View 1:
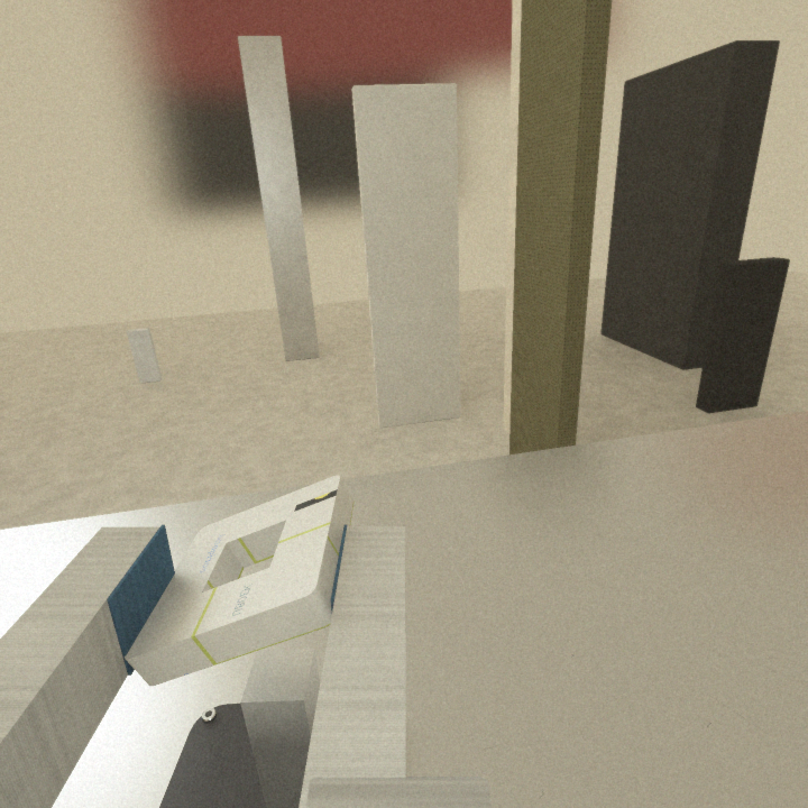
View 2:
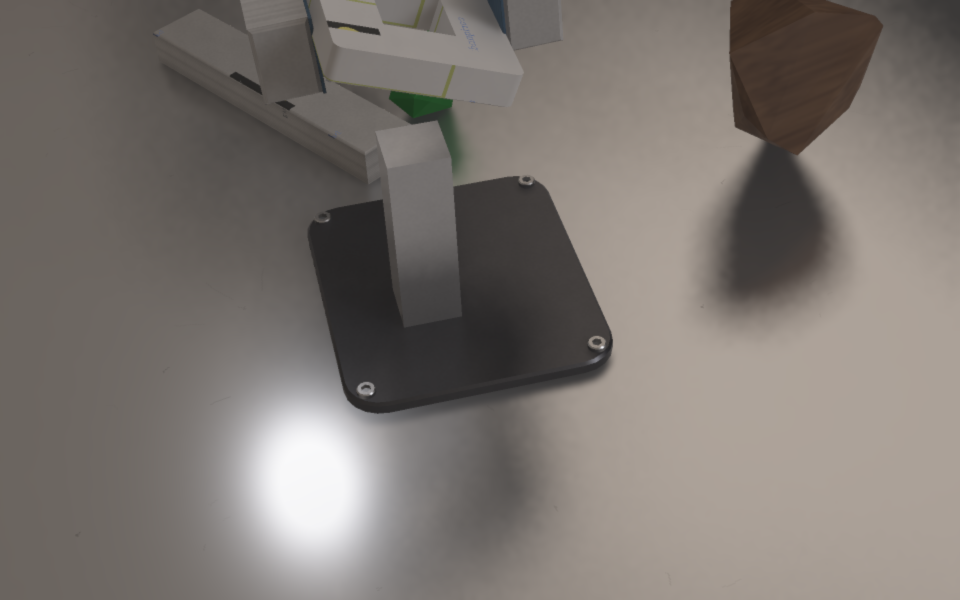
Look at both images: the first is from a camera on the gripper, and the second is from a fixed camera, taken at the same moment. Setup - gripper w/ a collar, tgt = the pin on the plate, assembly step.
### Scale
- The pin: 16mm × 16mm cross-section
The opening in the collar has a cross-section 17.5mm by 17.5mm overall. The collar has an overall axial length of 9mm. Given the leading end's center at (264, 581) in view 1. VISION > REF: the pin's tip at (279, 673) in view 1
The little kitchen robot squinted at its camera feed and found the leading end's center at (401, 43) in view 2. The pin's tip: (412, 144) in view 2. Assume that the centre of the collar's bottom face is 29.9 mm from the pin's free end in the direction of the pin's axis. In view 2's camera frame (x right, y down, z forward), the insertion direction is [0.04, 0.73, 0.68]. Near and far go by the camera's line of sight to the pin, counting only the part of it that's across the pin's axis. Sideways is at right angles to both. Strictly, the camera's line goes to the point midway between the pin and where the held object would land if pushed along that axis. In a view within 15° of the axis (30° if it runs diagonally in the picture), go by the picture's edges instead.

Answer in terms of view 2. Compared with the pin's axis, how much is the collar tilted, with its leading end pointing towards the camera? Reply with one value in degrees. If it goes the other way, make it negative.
4

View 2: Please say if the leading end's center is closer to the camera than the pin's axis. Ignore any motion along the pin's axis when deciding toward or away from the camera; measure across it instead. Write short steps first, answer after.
View 2: leading end at (401, 43), pin at (412, 144)
View 1: leading end at (264, 581), pin at (279, 673)
Let g be the gap along the axis, d the offset away from view 2's camera, and s the offset to the right in view 2
s ≈ -0.4 mm
In view 2 it looks 23.4 mm out along the axis: 0.81 g + 0.59 d = 23.4
In view 1 it looks 20.8 mm out along the axis: 0.68 g - 0.64 d + 0.37 s = 20.8
Solving: g = 29.7 mm, d = -1.1 mm
Final answer: yes

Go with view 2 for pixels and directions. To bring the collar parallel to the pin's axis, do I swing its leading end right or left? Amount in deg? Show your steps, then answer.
Leading end at (401, 43)
10 mm back along its center line: (413, 6)
If it were straight, that would be at (398, 6)
The difference has a component of 15.2 px right
At about 4.36 px/mm, that's 15.2 / 4.36 = 3.5 mm
Its top leans asin(3.5 / 10) = 20° that way, so its leading end points left
Final answer: right, 20 deg

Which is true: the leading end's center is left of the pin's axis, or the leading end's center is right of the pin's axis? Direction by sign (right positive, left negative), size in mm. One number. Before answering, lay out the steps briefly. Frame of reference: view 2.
Leading end at (401, 43), pin at (412, 144)
Gap along the axis ≈ 29.9 mm
Pushed straight on, it lands at (411, 146)
Its miss has a component of 1.6 px left
Scale that way ≈ 4.03 px/mm
Offset = 1.6 / 4.03 = 0.4 mm
Final answer: -0.4

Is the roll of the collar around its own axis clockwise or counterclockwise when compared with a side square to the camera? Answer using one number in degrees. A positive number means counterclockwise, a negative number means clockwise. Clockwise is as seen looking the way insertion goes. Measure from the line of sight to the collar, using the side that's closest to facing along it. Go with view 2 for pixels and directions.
20
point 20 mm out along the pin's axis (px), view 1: (267, 615)
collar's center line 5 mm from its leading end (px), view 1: (254, 566)
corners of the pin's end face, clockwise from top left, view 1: (257, 649), (314, 647), (304, 700), (240, 702)
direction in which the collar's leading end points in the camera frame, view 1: [0.40, 0.84, 0.36]
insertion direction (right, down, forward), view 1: [0.05, 0.92, 0.38]
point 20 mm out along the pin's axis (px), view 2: (406, 76)
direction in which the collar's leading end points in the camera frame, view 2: [-0.30, 0.76, 0.58]
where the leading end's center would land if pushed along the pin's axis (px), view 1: (282, 670)

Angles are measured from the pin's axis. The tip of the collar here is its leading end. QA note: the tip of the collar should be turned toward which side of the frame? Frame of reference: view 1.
Left

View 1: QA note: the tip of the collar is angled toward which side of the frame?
Right
